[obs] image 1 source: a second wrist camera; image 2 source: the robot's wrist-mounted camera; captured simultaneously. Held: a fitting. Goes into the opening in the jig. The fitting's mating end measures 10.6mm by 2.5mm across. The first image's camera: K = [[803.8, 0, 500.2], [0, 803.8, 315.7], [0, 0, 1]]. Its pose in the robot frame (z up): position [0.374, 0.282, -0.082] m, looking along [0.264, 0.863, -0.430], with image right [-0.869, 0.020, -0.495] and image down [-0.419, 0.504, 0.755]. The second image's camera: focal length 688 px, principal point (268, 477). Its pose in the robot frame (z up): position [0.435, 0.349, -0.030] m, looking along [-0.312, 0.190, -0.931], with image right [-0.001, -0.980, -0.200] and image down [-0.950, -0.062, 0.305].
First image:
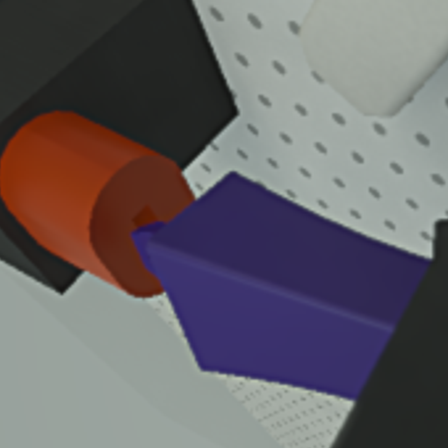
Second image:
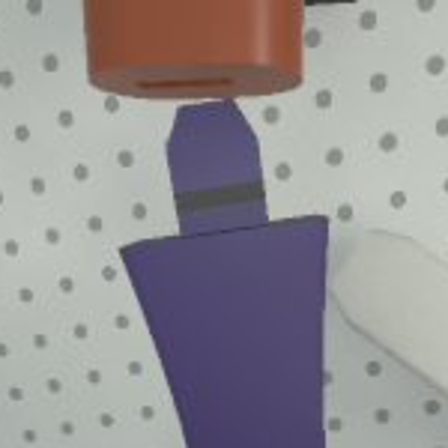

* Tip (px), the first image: (141, 248)
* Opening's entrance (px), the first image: (155, 235)
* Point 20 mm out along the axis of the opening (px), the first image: (262, 291)
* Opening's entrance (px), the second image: (185, 83)
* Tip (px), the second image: (205, 102)
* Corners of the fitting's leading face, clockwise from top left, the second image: (177, 106), (232, 97), (233, 99), (179, 107)
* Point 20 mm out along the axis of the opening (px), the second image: (191, 262)
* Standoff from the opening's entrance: 2.8 mm
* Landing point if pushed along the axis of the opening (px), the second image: (205, 74)
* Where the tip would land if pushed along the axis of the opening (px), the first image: (126, 240)
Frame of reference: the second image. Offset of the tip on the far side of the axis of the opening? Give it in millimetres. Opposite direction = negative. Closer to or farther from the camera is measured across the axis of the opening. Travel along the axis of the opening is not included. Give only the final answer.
-4.8
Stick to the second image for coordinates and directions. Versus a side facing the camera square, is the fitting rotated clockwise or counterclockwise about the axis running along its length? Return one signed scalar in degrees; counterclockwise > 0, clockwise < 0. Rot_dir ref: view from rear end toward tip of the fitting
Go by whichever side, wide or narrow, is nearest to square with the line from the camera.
+2
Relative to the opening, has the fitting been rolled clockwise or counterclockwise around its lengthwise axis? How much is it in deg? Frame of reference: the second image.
Clockwise, 13°
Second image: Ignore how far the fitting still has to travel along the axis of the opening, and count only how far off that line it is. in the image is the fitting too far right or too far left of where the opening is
too far right
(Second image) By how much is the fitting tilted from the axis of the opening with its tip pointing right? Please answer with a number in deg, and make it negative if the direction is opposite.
-8
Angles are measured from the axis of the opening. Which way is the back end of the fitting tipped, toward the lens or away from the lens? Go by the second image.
Away from the lens
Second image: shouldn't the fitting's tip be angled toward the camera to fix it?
no
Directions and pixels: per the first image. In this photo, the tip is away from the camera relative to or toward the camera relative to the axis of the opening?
Toward
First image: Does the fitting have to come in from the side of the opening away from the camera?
No
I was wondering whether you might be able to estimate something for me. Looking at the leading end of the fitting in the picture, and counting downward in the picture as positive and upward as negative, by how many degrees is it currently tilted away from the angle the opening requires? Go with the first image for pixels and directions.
+8°
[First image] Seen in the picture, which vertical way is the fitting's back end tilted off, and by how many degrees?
Up, 8°
